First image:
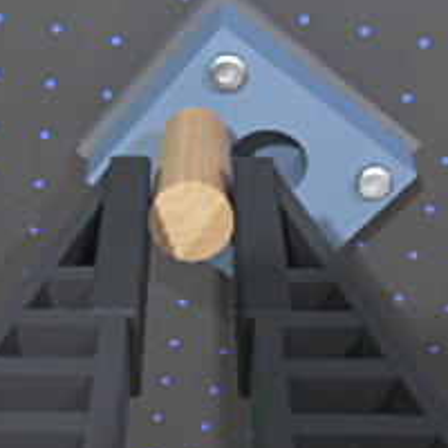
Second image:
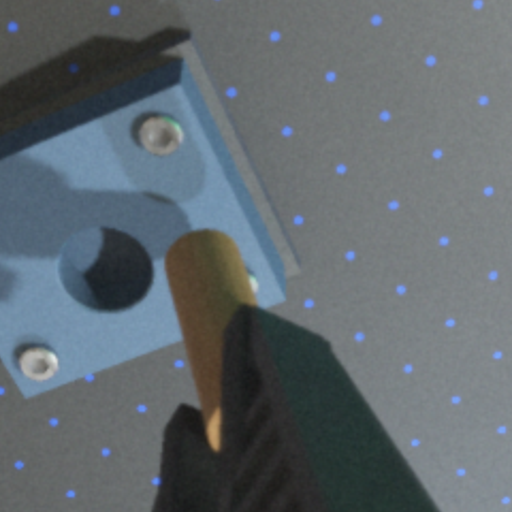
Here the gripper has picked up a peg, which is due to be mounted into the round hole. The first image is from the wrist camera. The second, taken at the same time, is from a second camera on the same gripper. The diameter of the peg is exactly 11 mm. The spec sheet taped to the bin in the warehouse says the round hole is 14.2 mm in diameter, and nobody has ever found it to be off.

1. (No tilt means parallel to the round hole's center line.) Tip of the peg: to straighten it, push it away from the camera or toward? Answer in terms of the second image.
Away
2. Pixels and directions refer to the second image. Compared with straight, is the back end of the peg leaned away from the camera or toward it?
Away from the camera
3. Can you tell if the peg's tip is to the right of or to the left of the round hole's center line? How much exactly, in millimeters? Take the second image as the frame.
14 mm right
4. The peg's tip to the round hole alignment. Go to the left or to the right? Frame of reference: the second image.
Left
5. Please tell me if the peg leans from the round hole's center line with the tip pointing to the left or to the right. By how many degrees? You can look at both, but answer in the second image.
12° left
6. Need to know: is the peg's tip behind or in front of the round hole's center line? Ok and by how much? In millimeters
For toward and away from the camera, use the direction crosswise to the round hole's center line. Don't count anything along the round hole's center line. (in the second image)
9 mm in front
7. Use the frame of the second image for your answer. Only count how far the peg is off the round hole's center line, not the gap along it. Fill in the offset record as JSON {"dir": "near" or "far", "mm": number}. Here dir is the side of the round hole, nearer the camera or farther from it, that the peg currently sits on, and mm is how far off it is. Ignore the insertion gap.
{"dir": "near", "mm": 9}
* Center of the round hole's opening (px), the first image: (266, 167)
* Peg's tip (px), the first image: (194, 140)
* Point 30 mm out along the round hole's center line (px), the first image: (277, 268)
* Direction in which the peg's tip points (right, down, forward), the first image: [0.01, -0.36, 0.93]
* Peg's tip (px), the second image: (202, 261)
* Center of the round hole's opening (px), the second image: (104, 271)
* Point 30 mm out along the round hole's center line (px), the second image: (83, 380)
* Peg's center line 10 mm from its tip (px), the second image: (214, 301)
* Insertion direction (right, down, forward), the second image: [0.03, -0.51, 0.86]
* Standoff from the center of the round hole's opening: 9 mm
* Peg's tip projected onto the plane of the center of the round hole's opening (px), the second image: (204, 233)
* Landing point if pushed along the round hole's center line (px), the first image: (194, 114)
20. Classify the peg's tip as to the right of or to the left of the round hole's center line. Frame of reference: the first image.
Left
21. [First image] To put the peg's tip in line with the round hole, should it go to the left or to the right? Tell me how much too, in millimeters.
12 mm right
